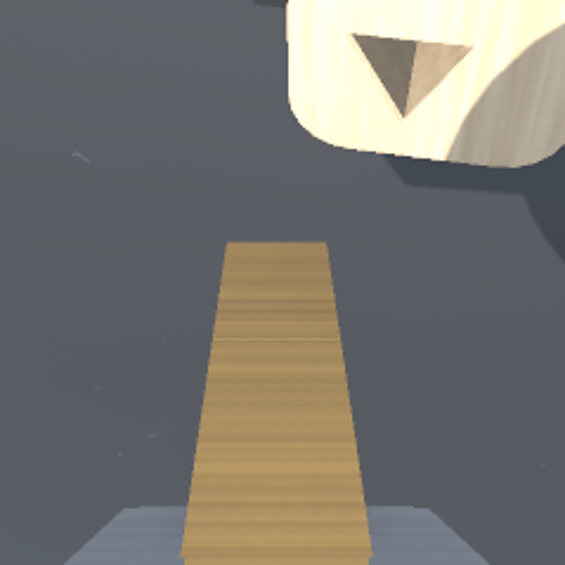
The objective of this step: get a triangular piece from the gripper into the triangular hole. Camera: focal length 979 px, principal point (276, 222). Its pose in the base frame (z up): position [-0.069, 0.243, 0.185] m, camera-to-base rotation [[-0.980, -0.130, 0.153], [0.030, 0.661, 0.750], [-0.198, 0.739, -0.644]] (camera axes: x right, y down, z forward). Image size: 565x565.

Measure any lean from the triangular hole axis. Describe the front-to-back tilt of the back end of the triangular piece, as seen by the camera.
Leaning toward the camera
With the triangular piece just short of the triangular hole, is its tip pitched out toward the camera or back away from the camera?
Back away from the camera
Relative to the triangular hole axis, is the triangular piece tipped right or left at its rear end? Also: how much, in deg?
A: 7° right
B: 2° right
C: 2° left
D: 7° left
A
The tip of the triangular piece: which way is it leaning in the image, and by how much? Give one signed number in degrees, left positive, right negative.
7°
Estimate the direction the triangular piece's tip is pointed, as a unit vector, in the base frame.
[0.19, 0.51, -0.84]
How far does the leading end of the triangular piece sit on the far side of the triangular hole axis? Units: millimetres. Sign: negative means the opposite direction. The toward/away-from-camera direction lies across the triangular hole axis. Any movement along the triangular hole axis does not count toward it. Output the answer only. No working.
44.0
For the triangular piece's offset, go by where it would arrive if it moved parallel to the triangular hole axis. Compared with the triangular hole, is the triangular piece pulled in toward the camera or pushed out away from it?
Pushed out
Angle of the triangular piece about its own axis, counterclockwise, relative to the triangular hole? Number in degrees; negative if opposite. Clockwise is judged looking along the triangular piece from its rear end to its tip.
2
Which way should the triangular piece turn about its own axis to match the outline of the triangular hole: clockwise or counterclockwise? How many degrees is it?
clockwise, 2°
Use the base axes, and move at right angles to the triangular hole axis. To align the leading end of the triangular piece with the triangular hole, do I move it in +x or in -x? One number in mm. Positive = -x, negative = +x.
20.4
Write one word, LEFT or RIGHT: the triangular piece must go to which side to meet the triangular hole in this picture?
RIGHT
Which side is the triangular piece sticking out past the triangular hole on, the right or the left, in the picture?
left
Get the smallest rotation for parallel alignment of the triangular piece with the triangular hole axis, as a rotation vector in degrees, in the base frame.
[-31, 11, 0]
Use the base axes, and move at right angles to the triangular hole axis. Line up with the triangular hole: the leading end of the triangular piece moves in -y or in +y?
-y
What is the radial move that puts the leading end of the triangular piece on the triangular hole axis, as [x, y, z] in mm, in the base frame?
[-20.4, -41.6, 0.0]
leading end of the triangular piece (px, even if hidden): (276, 266)
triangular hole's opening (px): (408, 71)
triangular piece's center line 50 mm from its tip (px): (276, 395)
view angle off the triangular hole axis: 40°
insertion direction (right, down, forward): [0.20, -0.74, 0.64]
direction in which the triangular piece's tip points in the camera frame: [0.00, -0.31, 0.95]
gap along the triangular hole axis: 9.3 mm
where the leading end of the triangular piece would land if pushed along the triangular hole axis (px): (286, 229)
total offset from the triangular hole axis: 46.4 mm
